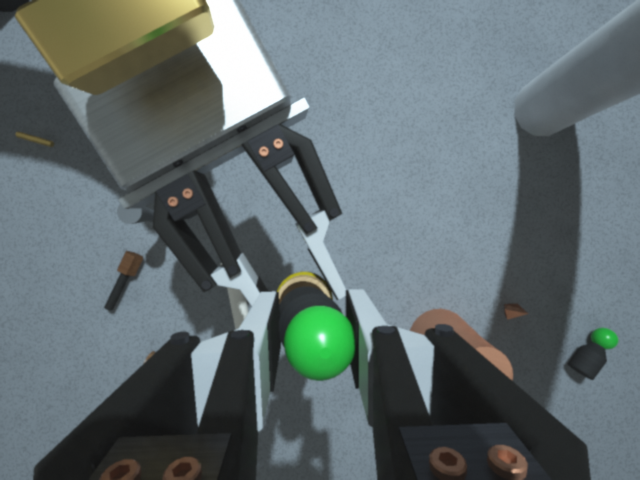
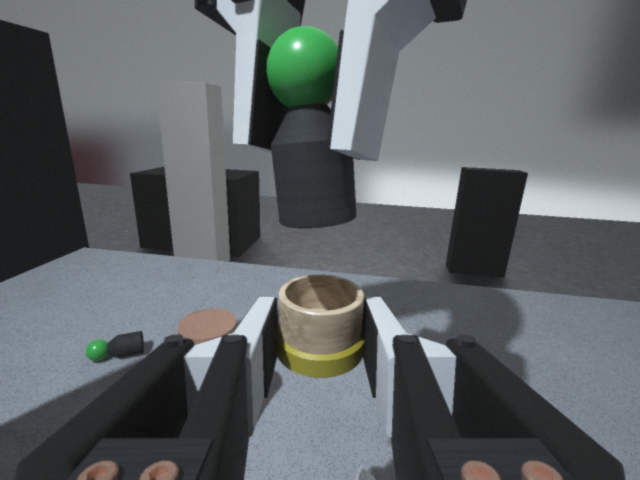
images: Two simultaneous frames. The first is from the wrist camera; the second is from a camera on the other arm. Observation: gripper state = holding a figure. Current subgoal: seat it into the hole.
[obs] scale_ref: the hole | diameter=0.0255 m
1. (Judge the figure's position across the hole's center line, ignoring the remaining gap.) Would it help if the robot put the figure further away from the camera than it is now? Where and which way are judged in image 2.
No

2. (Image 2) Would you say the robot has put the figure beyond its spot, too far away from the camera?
Yes

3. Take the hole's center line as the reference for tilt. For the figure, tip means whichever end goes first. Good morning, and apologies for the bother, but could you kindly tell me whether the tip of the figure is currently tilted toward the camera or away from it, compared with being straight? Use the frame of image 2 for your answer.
Toward

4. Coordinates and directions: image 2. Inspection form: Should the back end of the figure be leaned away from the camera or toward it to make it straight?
The back end should be leaned 4° toward the camera.

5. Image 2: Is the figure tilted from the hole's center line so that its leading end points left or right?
right
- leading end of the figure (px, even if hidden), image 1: (305, 314)
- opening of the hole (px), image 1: (303, 305)
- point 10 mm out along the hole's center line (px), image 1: (302, 308)
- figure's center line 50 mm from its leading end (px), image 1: (322, 347)
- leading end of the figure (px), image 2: (318, 219)
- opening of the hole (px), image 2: (321, 291)
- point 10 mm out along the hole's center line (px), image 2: (322, 265)
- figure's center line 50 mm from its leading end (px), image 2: (303, 50)
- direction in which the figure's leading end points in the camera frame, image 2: [0.08, 0.96, 0.26]
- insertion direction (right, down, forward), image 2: [-0.03, 0.95, 0.33]
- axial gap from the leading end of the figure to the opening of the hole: 26 mm
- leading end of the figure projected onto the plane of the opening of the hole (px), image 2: (316, 290)
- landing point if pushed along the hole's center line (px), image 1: (307, 305)
